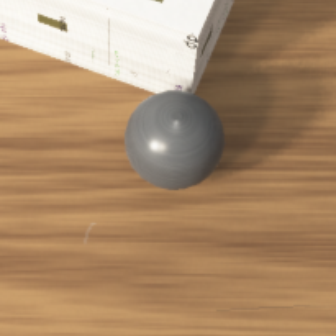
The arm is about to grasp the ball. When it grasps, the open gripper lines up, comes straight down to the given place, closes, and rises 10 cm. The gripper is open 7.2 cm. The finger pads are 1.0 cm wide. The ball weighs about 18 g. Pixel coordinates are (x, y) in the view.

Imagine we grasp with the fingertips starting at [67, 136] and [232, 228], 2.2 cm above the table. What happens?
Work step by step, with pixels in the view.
Way in: clear.
The fingers overlap it by 0.7 cm from their tips.
They only catch its edge, so the first finger pushes it aside.
Answer: A finger catches its edge, and pushes it aside.
